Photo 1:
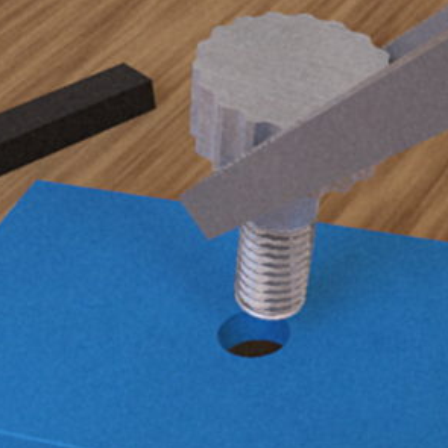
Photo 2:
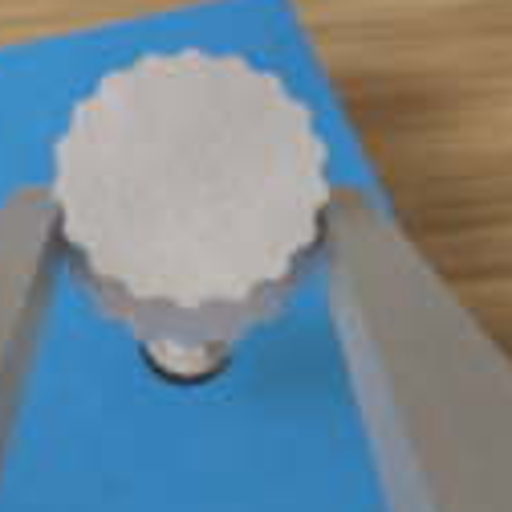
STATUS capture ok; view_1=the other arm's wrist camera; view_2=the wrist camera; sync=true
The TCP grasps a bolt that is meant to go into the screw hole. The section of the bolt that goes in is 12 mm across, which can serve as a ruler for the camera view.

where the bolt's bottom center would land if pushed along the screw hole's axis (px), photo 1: [272, 338]
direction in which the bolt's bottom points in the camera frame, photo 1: [-0.12, 0.66, 0.74]
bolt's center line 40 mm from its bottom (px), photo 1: [293, 95]
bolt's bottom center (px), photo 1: [269, 296]
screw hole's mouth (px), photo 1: [253, 333]
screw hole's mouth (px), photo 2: [186, 341]
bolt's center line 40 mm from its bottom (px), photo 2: [190, 188]
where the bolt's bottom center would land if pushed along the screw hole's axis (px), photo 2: [190, 366]
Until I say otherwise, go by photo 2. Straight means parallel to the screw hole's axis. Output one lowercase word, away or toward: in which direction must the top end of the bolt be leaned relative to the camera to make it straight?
away
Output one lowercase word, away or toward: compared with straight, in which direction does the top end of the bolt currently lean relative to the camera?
toward
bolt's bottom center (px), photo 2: [190, 329]
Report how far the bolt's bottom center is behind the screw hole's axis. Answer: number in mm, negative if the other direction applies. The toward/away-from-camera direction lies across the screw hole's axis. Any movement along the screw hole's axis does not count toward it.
-3.6
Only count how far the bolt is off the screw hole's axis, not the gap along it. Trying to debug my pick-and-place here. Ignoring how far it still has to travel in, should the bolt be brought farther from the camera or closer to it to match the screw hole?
Farther
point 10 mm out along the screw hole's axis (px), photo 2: [186, 300]
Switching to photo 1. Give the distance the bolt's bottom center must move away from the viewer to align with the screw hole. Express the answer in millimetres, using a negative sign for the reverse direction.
1.8
